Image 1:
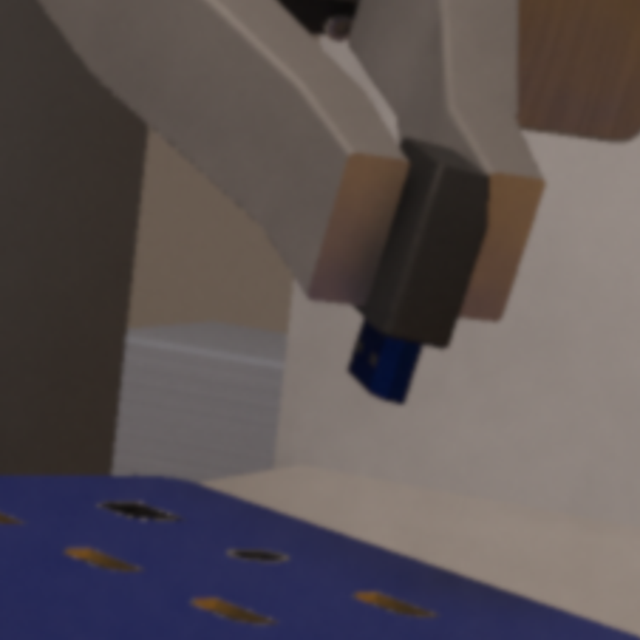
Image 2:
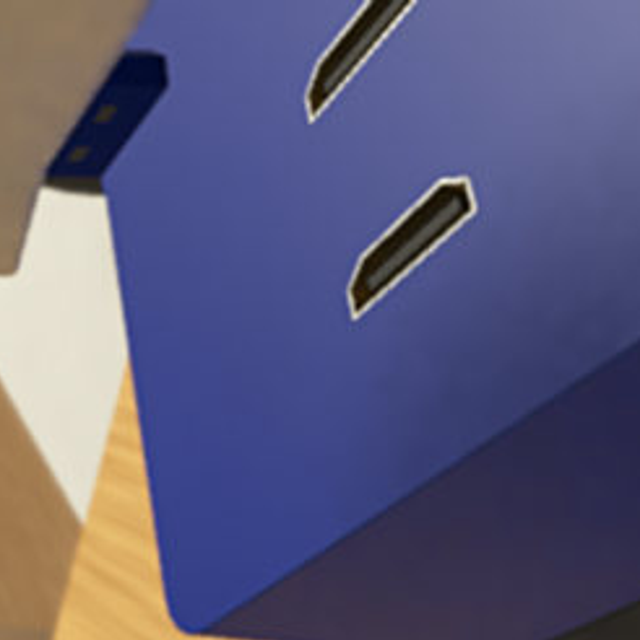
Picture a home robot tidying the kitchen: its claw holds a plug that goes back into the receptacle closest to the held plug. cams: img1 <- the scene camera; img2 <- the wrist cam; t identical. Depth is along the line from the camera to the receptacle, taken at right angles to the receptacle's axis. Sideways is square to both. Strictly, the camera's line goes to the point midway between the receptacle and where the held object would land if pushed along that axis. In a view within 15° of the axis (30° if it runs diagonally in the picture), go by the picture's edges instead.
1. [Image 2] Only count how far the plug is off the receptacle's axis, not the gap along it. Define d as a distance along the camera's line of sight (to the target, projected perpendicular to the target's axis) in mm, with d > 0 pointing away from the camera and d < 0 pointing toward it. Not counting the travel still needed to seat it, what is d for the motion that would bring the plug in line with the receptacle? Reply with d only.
-6.2
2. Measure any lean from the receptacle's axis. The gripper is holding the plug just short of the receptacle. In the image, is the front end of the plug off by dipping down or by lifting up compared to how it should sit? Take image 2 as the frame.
up
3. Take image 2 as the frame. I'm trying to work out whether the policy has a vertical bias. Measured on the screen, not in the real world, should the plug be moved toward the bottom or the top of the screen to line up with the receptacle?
Bottom
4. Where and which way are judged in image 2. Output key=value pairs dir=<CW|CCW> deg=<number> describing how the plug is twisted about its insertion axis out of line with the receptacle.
dir=CW deg=15.5
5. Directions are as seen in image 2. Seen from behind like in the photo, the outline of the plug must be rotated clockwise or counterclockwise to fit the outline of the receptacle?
counterclockwise
